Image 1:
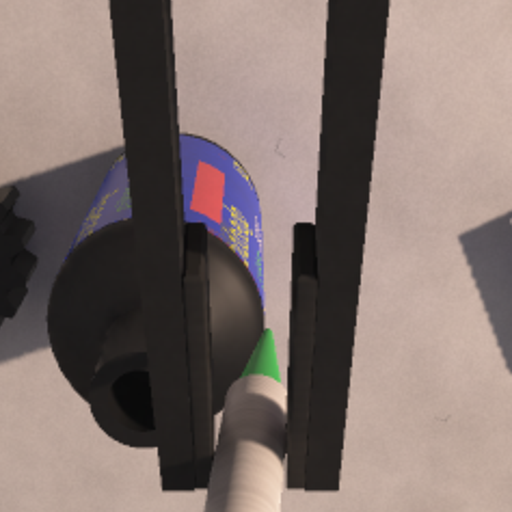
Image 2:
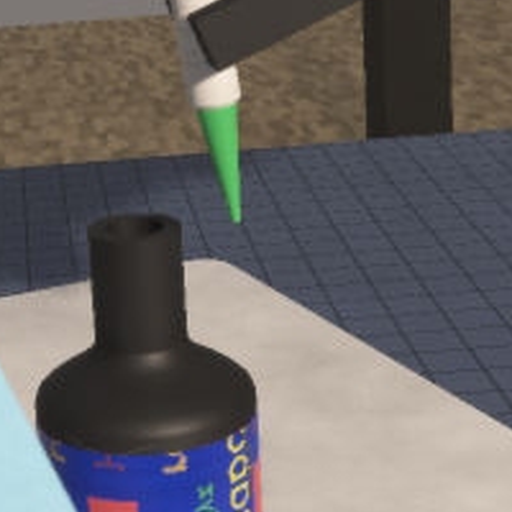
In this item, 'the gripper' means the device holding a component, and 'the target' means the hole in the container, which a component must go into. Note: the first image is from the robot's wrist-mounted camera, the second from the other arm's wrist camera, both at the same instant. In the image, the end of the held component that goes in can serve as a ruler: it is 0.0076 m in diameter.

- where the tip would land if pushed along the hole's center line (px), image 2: (237, 251)
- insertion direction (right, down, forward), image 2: [0.08, 0.97, 0.22]
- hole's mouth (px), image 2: (134, 227)
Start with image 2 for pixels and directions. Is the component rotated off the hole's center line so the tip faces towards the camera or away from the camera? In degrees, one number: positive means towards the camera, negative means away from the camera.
3
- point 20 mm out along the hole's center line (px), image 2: (127, 127)
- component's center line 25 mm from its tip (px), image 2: (212, 88)
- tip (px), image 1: (268, 332)
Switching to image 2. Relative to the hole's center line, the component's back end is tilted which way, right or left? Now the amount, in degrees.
left, 7°
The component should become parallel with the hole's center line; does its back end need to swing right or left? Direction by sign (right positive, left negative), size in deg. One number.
7
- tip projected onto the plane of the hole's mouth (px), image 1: (267, 320)
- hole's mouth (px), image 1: (141, 401)
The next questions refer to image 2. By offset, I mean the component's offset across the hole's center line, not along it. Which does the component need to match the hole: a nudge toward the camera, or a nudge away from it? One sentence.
It needs a nudge away from the camera.
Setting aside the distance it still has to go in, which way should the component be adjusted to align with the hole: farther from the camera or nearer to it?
Farther
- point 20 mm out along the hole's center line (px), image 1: (130, 453)
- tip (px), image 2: (236, 221)
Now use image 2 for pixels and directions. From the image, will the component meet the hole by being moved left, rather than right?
Yes
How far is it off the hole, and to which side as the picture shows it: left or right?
19.2 mm to the right
